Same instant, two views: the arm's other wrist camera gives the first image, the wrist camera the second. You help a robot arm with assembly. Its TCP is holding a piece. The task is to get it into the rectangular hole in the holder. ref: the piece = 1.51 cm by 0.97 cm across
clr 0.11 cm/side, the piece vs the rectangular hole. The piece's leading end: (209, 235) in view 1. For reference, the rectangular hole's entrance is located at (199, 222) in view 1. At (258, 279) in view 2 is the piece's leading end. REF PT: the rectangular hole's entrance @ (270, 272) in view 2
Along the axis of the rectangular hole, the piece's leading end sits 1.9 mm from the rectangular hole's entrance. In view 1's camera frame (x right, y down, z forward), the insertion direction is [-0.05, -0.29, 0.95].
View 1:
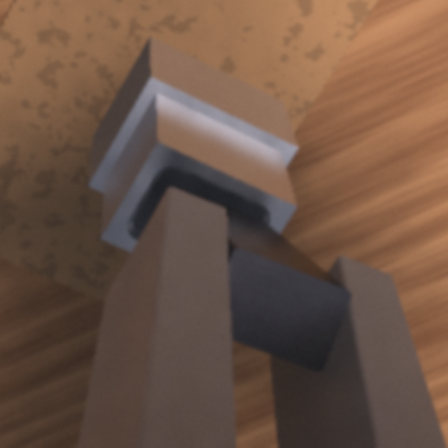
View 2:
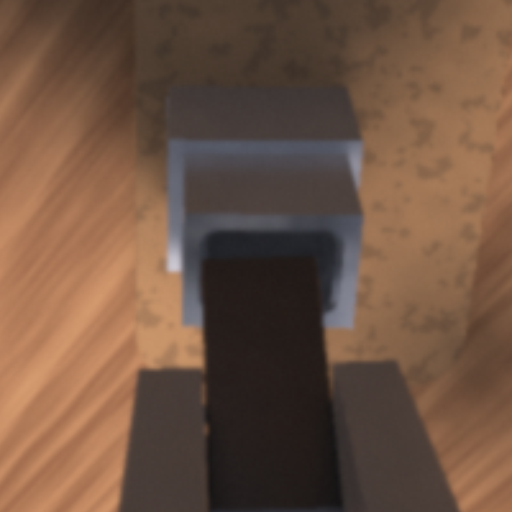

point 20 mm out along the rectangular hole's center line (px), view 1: (207, 306)
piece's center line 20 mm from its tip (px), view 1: (244, 273)
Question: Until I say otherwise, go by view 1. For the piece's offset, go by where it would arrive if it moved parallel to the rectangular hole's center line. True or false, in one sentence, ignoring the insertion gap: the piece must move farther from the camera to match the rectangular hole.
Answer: False, it must not move farther from the camera.
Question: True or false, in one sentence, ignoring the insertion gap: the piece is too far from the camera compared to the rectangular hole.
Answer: True, it is too far from the camera.
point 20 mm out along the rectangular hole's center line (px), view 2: (282, 364)
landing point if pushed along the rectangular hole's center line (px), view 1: (208, 228)
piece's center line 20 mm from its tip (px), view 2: (267, 412)
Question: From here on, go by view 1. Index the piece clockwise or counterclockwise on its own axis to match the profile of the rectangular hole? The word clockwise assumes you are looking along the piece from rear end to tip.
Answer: clockwise
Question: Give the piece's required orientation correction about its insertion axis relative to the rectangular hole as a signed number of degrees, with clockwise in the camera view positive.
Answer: 3°
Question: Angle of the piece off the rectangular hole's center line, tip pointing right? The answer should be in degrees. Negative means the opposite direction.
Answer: -11
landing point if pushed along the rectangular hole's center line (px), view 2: (257, 271)
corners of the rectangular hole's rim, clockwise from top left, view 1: (166, 167), (269, 214), (230, 276), (128, 230)
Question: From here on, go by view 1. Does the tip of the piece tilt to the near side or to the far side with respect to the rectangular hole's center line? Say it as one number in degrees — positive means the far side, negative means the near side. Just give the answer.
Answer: +17
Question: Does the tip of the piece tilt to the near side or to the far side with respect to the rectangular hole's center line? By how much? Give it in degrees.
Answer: 17 deg to the far side
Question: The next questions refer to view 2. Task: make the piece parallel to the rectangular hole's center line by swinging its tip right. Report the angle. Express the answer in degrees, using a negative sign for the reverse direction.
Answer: -2
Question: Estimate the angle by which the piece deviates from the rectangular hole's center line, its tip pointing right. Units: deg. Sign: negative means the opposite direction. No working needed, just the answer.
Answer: +2
